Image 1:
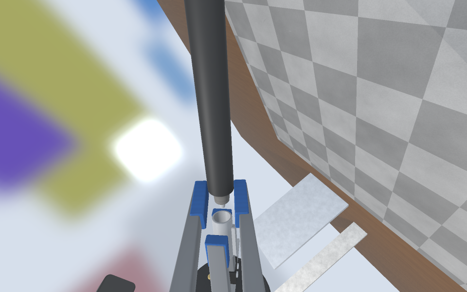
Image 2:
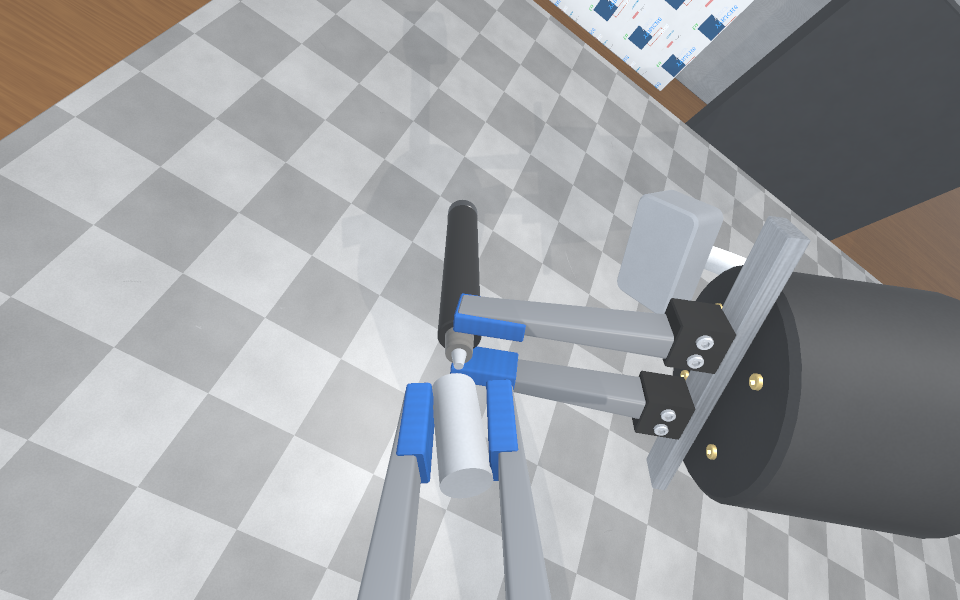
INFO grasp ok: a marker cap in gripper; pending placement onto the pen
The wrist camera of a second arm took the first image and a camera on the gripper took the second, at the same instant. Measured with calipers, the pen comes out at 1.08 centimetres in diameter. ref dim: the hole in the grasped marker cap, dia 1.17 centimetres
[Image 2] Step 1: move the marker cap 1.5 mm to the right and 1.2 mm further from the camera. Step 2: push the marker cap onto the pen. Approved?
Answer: No. Tilt the marker cap's back end 8° to the left, pivoting on its leading end. Then make that move, and slide it straight on.
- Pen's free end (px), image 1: (222, 206)
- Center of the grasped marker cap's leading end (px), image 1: (221, 216)
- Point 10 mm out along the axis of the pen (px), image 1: (223, 217)
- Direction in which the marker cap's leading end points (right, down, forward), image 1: [-0.05, -0.93, -0.35]
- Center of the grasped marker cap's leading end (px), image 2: (453, 388)
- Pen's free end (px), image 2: (458, 366)
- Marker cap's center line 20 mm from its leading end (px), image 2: (460, 441)
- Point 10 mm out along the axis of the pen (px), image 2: (458, 388)
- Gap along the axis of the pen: 11.1 mm
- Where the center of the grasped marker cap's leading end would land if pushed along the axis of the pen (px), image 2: (454, 363)
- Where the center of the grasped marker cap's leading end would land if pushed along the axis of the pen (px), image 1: (220, 204)
